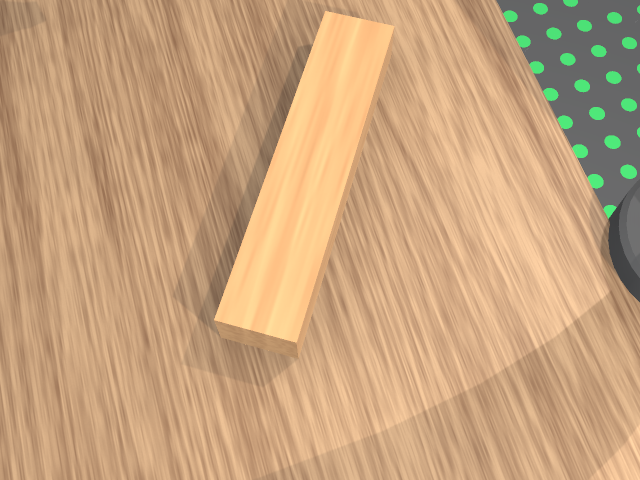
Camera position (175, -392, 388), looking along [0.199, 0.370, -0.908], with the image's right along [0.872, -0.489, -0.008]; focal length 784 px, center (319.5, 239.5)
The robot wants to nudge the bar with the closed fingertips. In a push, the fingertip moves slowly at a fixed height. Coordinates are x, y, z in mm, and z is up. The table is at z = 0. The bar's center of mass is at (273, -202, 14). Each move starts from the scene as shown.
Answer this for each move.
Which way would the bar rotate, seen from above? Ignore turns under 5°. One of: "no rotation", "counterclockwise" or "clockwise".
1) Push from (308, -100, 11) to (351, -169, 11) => clockwise
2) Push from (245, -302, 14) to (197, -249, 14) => clockwise
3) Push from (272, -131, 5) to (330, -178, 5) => clockwise
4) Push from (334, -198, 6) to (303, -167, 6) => counterclockwise
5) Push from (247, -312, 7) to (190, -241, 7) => clockwise
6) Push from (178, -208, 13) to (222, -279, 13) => counterclockwise
